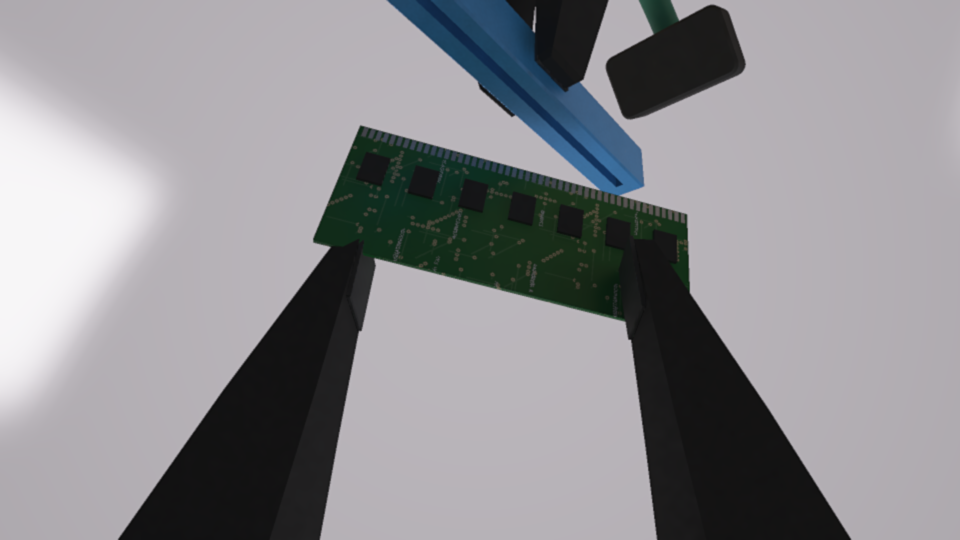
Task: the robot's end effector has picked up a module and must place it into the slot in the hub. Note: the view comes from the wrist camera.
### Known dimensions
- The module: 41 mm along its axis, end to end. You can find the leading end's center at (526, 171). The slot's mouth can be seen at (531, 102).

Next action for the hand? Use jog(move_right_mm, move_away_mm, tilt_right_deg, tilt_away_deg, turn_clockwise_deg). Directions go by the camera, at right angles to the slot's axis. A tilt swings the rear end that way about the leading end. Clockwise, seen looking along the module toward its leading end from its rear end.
jog(0.7, -15.5, 6, 7, 38)
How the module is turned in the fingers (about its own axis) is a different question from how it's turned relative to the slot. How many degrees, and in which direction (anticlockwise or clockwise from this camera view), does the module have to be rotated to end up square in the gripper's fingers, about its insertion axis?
12°, anticlockwise
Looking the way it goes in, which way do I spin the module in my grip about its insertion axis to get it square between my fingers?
Counterclockwise
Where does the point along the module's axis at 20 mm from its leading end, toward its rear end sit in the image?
(517, 225)
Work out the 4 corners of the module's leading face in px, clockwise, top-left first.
(369, 127), (679, 211), (676, 214), (369, 131)
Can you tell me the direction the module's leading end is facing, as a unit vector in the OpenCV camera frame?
[0.17, -0.83, 0.53]
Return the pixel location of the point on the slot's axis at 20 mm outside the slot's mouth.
(529, 161)
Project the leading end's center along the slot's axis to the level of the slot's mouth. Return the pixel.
(527, 138)
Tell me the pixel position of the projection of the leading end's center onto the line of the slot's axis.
(530, 137)
